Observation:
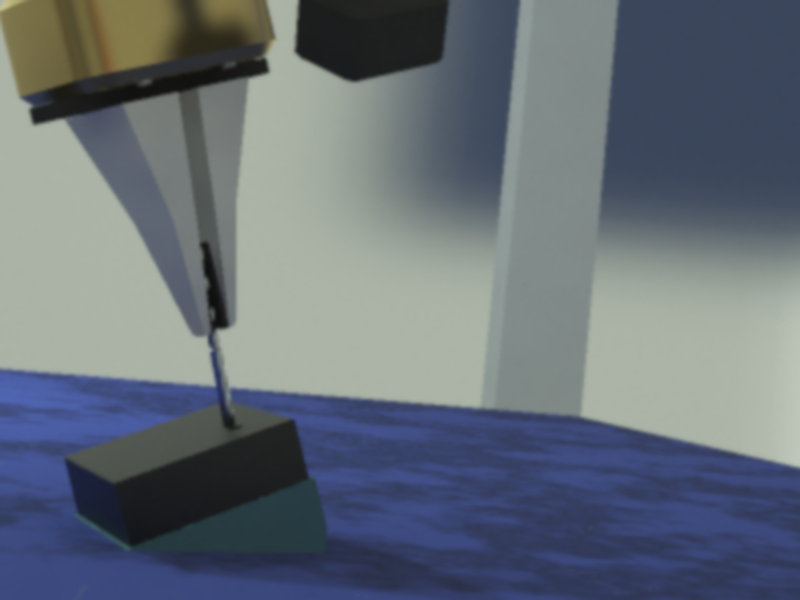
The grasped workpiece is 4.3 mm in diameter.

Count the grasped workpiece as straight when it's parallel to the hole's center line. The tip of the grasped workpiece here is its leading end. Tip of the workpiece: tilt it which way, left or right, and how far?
3° to the right
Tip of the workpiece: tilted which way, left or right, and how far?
3° to the left
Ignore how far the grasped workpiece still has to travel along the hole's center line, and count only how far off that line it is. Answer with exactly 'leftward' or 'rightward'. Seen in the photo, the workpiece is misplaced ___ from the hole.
leftward
